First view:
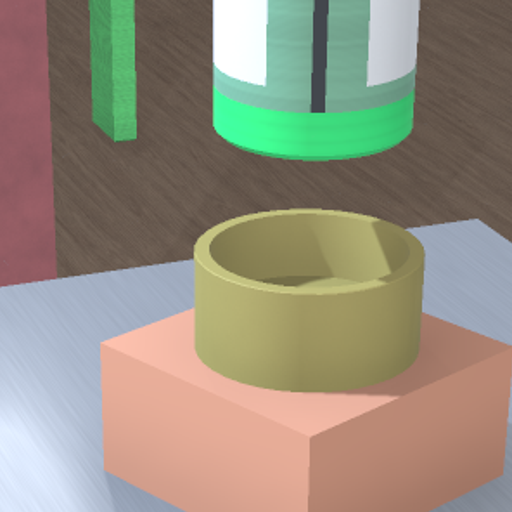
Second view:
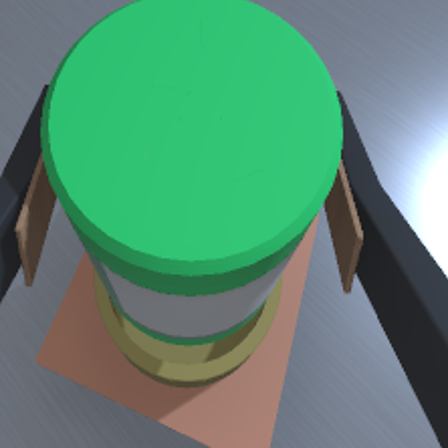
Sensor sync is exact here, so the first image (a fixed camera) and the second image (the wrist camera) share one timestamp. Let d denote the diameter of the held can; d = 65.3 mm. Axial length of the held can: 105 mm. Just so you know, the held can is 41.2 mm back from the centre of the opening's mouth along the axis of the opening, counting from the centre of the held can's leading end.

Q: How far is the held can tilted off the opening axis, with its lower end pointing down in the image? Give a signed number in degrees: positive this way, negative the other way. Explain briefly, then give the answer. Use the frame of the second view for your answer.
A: Lower end at [189, 237]
50 mm back along its center line: [190, 190]
If it were straight, that would be at [190, 190]
The difference has a component of 0.0 px down in the image
At about 3.52 px/mm, that's 0.0 / 3.52 = 0.0 mm
Its top leans asin(0.0 / 50) = 0° that way
Answer: 0

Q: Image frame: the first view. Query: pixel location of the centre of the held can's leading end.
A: [312, 129]

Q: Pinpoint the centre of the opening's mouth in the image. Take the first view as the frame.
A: [309, 249]

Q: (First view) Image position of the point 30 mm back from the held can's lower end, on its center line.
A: [315, 38]

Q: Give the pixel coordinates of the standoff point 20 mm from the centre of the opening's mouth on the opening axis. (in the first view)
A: [310, 192]

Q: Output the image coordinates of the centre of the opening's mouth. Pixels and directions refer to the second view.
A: [188, 264]

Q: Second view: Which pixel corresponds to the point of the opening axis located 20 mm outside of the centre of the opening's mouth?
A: [188, 252]

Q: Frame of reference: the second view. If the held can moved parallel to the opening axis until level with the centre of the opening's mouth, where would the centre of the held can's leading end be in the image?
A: [188, 264]

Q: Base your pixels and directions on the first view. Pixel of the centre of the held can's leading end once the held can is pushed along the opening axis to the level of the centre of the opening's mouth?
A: [309, 248]
